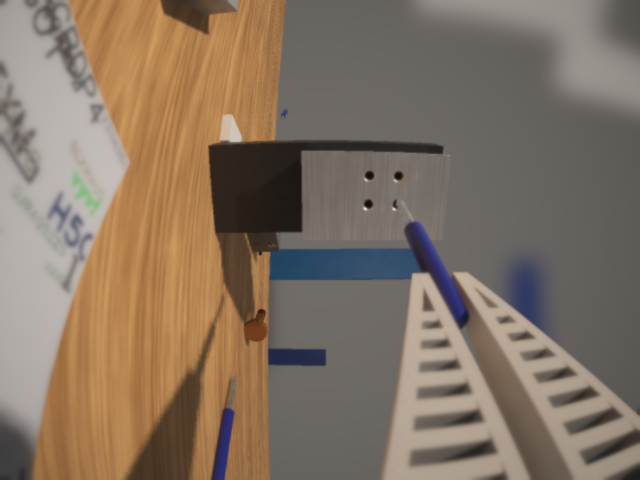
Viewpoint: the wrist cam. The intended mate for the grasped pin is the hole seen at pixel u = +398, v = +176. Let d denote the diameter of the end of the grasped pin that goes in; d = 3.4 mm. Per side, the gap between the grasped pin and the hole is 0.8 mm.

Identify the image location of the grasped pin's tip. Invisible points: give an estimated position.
(397, 199)

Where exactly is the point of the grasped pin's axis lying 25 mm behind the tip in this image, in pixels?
(410, 224)

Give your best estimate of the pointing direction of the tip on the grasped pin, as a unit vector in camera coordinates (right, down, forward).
[0.00, -0.48, 0.88]

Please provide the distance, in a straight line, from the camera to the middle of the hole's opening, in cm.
17.9 cm

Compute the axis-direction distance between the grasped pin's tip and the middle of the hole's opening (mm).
22

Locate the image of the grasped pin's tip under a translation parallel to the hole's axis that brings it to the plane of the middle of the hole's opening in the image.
(388, 188)

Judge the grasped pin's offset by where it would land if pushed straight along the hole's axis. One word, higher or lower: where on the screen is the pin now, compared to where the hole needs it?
lower

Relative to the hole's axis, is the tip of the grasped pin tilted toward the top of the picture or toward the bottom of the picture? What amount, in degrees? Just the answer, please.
8° up

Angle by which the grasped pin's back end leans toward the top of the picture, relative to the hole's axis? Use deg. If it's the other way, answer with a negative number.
-8
